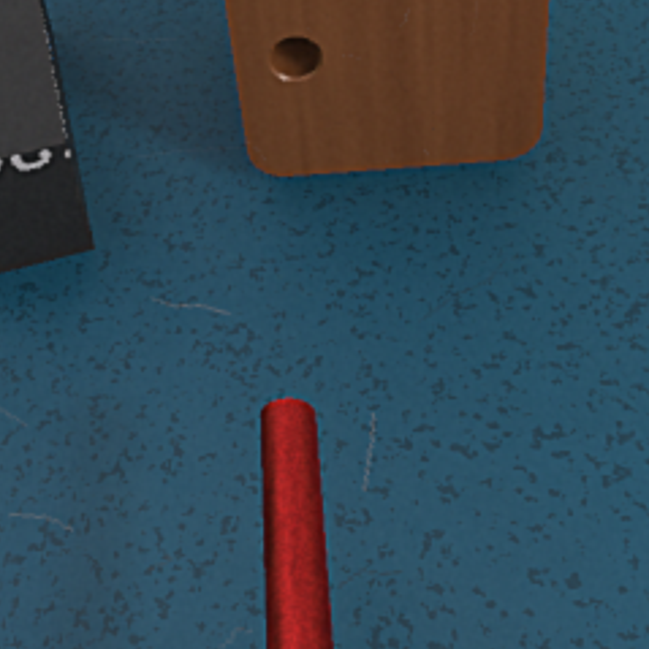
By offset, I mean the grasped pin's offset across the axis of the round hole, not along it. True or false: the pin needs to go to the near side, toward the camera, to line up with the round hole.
True

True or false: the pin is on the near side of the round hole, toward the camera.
False

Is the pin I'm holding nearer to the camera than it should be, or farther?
It's farther than it should be.

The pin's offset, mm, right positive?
-3.2 mm

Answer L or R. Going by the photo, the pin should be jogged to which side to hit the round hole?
R
